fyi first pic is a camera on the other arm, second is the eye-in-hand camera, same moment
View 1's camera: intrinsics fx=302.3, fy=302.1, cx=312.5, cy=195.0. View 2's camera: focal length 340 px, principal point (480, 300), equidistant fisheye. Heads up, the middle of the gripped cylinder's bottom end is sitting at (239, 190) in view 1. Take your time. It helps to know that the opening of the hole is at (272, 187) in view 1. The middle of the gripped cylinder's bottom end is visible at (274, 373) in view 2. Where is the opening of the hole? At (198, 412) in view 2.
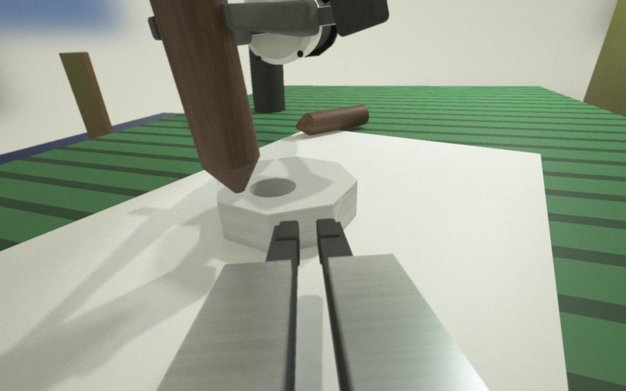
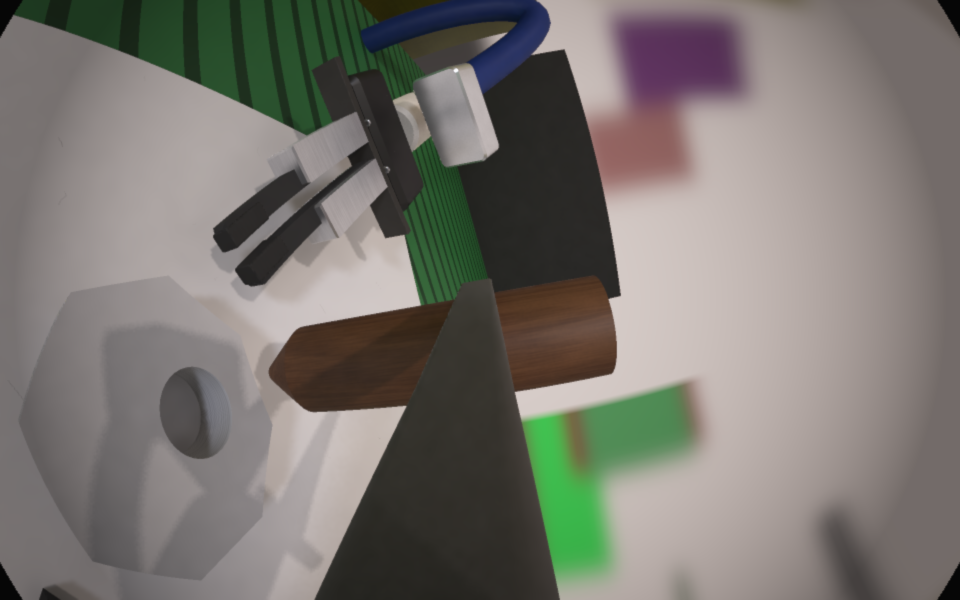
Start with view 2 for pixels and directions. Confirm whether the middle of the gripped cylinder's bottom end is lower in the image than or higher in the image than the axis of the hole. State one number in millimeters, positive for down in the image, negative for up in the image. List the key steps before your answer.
Tip at (274, 373), hole at (198, 412)
Gap along the axis ≈ 11.6 mm
Pushed straight in, it lands at (255, 375)
Its miss has a component of 30.9 px up in the image
Scale that way ≈ 2.74 px/mm
Offset = 30.9 / 2.74 = 11.3 mm
Answer: -11.3

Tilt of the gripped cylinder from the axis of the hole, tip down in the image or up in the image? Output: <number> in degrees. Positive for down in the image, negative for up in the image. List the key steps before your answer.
Tip at (274, 373)
50 mm back along its center line: (390, 359)
If it were straight, that would be at (383, 354)
The difference has a component of 5.5 px down in the image
At about 3.15 px/mm, that's 5.5 / 3.15 = 1.7 mm
Its tail end leans asin(1.7 / 50) = 2° that way, so its tip points up in the image
Answer: -2

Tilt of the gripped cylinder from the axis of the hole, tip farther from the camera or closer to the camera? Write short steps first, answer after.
If it were straight, the gripped cylinder would be seen about 44° from end-on
It's seen about 49° from end-on
Its tail end leans 49 - 44 = 5° farther from the camera, so its tip points closer to the camera
Answer: Closer

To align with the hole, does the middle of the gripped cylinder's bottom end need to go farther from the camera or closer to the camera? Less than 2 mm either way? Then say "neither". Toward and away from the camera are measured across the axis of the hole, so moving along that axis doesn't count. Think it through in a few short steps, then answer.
View 2: tip at (274, 373), hole at (198, 412)
View 1: tip at (239, 190), hole at (272, 187)
Let g be the gap along the axis, d the offset away from view 2's camera, and s the offset downward in view 2
s ≈ -11.3 mm
In view 2 it looks 31.5 mm out along the axis: 0.5 g + 0.86 d + 0.07 s = 31.5
In view 1 it looks -0.3 mm out along the axis: 0.91 g - 0.23 d + 0.33 s = -0.3
Solving: g = 11.6 mm, d = 30.8 mm
Answer: Closer
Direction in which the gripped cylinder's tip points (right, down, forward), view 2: [-0.98, 0.17, 0.09]
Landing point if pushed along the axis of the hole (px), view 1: (242, 208)

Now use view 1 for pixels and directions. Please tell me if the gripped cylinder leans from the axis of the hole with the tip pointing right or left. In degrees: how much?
Right, 5°

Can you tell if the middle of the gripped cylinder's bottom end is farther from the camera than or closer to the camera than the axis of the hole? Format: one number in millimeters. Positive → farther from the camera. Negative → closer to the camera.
-25.9

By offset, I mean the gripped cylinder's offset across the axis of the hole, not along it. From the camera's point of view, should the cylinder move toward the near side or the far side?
Toward the far side.
